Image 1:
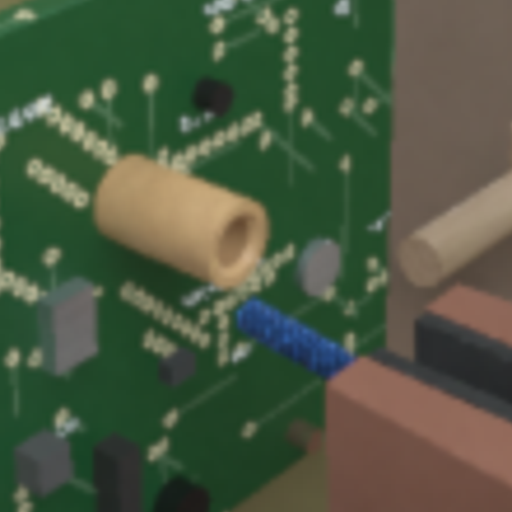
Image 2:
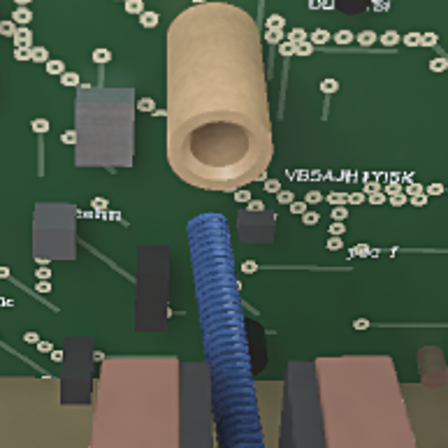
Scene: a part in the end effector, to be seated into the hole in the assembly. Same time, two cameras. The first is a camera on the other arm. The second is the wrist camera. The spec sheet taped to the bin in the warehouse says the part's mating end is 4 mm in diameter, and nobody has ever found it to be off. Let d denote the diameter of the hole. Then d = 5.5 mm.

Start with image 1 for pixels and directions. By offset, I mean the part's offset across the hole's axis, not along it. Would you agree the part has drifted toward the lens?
No
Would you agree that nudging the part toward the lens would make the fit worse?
No
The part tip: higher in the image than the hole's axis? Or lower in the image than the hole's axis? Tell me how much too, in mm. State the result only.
Lower, 6.4 mm
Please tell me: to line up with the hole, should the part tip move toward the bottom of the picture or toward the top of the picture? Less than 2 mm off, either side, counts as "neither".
Up
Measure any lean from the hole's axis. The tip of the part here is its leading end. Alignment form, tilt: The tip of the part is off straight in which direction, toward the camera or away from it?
The tip is off straight by 12° toward the camera.
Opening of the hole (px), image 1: (238, 245)
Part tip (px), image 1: (246, 313)
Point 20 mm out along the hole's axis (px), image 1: (386, 308)
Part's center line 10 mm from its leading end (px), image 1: (321, 356)
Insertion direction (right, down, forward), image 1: [-0.78, -0.29, 0.55]
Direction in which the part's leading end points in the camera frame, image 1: [-0.83, -0.43, 0.36]
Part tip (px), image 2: (207, 223)
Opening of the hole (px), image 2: (220, 151)
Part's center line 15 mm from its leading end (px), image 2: (230, 376)
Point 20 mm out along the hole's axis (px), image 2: (230, 326)
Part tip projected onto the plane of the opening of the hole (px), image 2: (206, 210)
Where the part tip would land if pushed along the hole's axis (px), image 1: (234, 308)
